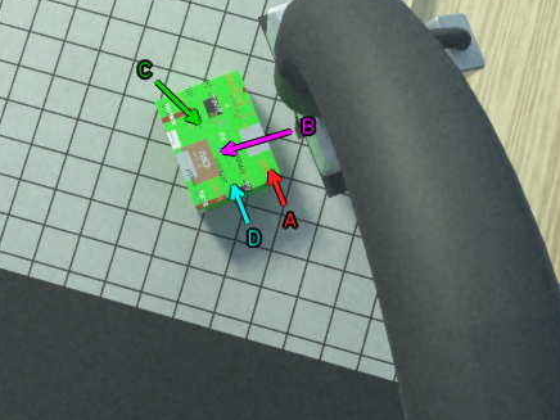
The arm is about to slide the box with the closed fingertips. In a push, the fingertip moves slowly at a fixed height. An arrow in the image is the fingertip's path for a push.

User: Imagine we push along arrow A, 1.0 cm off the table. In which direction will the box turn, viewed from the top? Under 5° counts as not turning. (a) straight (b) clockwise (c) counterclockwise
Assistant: c
